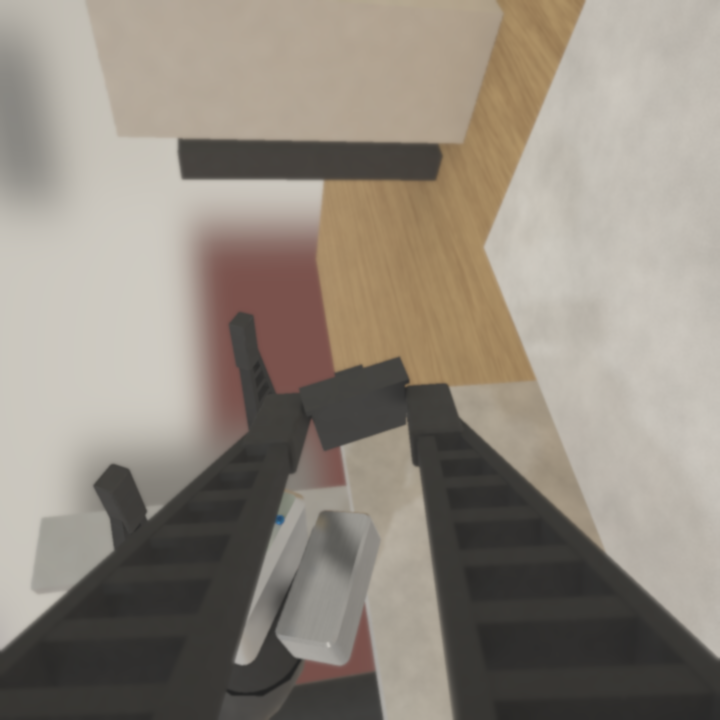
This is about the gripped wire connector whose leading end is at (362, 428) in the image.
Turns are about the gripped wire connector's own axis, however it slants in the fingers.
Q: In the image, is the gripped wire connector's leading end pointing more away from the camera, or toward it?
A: Away
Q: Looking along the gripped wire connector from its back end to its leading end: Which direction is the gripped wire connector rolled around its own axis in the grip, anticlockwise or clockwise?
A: Anticlockwise
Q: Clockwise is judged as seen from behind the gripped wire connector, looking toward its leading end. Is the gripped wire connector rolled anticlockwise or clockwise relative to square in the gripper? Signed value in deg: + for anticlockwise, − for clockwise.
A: 15.9
